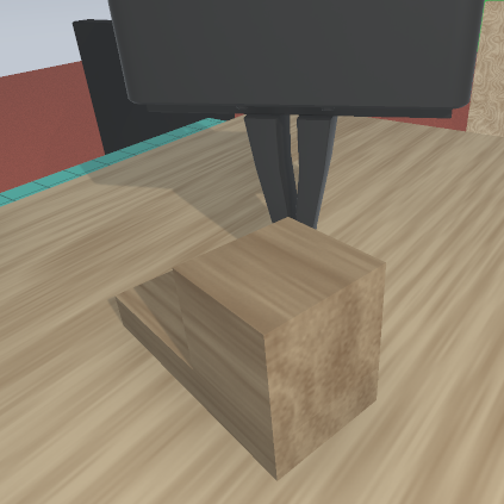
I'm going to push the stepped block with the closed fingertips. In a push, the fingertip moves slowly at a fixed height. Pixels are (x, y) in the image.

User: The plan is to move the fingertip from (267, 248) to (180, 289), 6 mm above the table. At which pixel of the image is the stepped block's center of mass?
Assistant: (256, 332)

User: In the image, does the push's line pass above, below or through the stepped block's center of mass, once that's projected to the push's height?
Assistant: Above it

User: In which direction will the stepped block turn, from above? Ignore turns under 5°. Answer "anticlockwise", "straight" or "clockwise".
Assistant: anticlockwise
